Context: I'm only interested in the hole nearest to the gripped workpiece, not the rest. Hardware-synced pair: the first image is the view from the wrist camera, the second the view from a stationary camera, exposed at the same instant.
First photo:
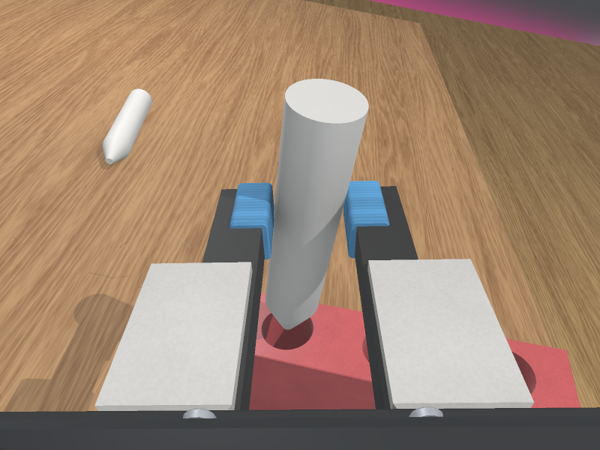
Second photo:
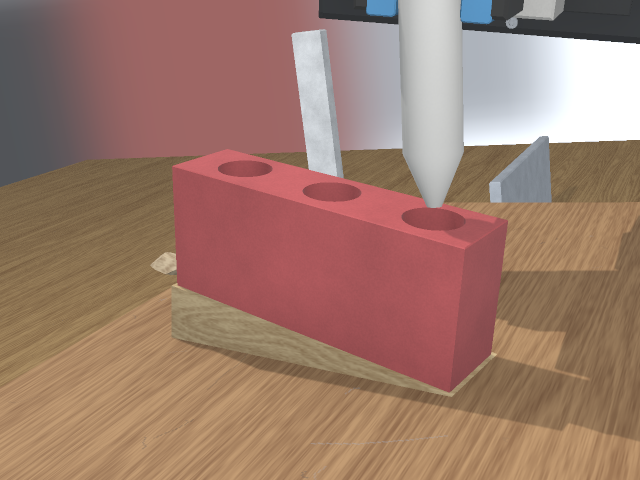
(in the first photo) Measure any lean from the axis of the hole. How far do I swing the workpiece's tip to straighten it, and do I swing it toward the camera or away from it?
8°, toward the camera
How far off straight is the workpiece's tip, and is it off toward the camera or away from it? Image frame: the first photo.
8°, away from the camera
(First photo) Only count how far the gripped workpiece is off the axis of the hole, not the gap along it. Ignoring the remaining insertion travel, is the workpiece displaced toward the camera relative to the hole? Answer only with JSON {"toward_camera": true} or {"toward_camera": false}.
{"toward_camera": true}
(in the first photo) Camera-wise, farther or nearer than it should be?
Nearer
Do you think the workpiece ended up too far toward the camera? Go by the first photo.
Yes
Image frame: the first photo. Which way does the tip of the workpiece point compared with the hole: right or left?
Left
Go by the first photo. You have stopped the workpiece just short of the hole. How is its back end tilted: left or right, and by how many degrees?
Right, 7°
